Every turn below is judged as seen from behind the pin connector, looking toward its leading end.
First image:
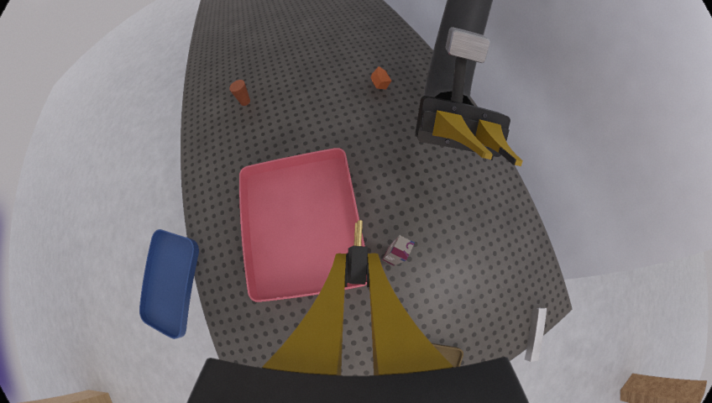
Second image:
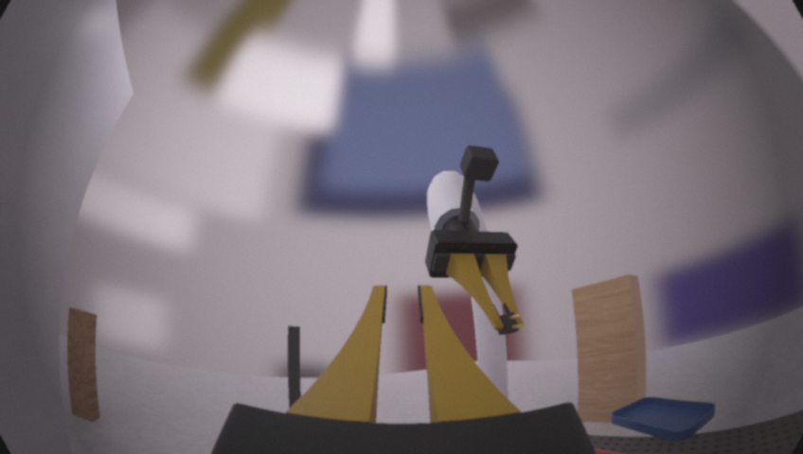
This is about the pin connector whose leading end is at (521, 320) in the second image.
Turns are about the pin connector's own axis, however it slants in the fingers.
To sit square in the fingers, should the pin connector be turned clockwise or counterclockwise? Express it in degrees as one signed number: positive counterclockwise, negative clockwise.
11
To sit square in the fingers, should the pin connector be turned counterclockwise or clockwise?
counterclockwise
